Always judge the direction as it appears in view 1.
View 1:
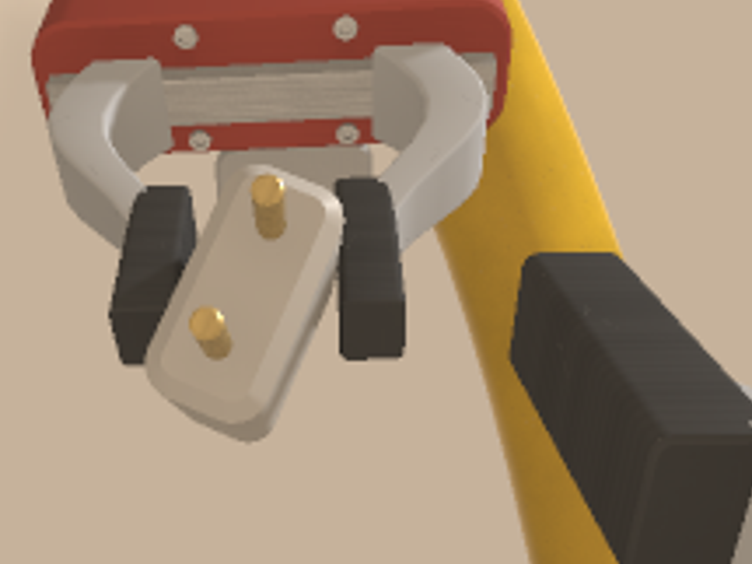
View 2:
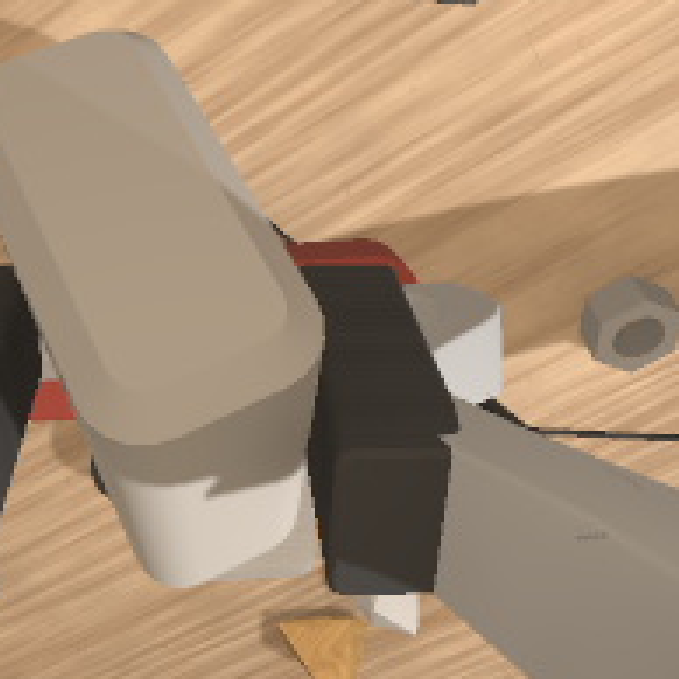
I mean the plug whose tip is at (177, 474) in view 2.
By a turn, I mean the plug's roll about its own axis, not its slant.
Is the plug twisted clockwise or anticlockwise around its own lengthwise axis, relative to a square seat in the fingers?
clockwise
